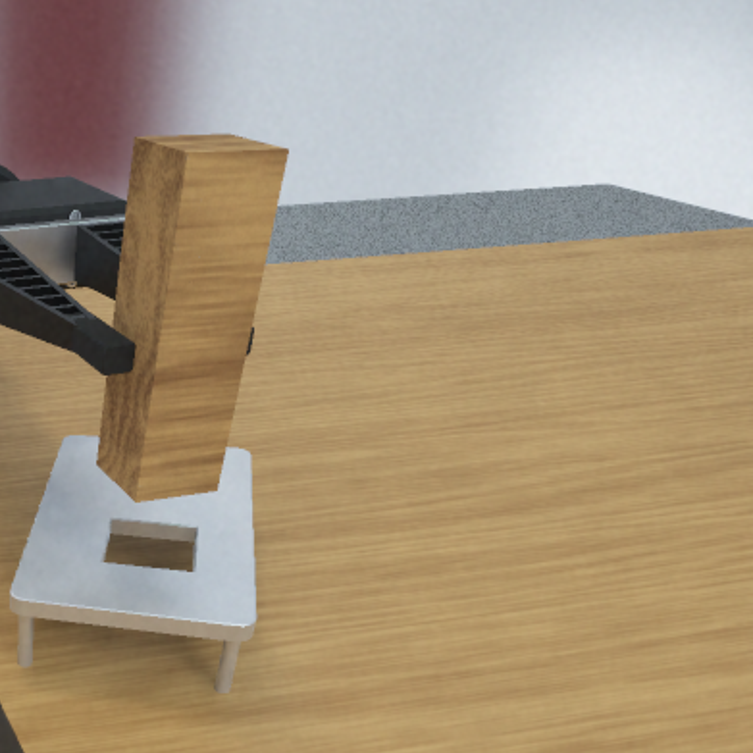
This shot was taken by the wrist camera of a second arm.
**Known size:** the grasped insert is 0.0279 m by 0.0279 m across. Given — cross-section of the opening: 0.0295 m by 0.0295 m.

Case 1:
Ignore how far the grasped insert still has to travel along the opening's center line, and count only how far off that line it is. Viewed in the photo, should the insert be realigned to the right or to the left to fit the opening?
Right
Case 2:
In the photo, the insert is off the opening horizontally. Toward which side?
The left side
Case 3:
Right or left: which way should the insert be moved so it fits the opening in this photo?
right
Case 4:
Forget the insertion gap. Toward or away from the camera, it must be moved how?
Away from the camera
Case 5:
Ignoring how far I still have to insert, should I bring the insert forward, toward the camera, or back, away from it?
I should bring it back.
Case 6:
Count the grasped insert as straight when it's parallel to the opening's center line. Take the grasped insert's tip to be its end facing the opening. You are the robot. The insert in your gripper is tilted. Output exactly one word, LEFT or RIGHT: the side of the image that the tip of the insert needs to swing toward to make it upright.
RIGHT
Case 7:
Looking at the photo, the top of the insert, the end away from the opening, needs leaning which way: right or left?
left
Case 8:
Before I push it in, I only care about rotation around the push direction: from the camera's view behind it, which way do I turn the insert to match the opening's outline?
Clockwise
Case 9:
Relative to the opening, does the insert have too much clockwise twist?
No.
